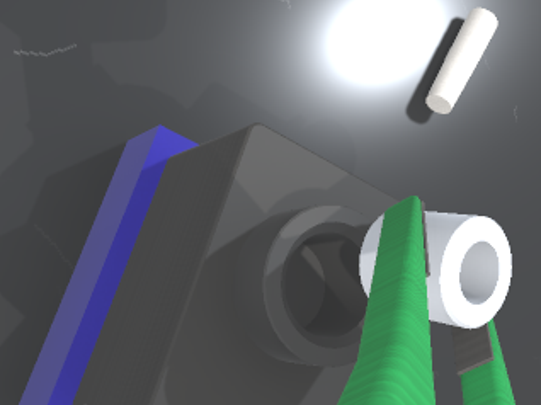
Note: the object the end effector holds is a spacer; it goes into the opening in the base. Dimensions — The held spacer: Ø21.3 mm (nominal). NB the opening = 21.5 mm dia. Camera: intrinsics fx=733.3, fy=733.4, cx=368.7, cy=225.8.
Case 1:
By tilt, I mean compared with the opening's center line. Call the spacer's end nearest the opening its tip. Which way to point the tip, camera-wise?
Away from the camera.
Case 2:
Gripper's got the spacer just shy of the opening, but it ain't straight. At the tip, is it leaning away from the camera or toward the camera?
Toward
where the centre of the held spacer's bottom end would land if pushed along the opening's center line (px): [385, 260]
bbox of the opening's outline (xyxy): [290, 231, 378, 338]
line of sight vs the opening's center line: 34 degrees
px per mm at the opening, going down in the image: 5.0
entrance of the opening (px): [336, 284]
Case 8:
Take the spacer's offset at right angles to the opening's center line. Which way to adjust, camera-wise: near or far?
Near.
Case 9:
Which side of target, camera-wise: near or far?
Far.
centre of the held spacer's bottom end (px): [396, 260]
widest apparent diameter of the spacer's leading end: 102 px
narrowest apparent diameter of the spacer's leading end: 70 px
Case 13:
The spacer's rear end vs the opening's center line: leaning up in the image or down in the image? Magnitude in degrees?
down, 9 degrees
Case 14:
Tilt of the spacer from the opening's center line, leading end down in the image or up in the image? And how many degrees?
up, 9 degrees
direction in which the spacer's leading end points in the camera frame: [-0.69, -0.08, 0.72]
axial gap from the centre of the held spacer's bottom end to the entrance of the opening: 3.8 mm
